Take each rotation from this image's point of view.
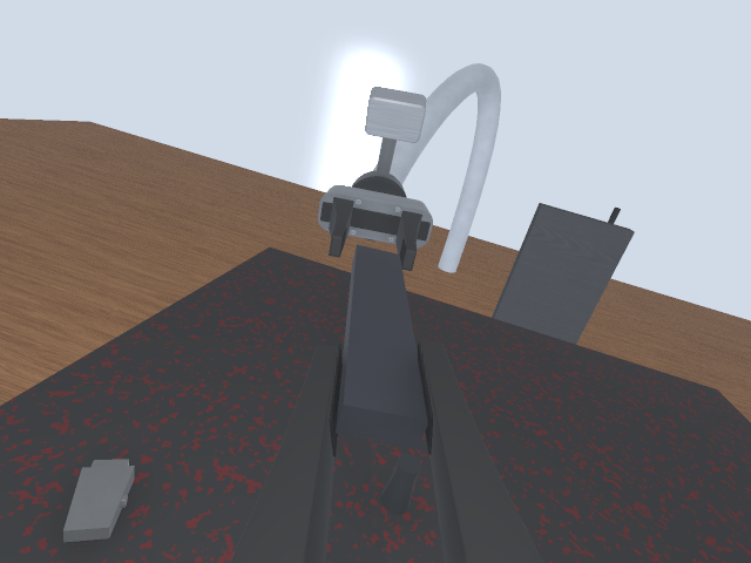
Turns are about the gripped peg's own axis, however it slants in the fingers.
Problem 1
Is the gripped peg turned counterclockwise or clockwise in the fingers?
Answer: clockwise
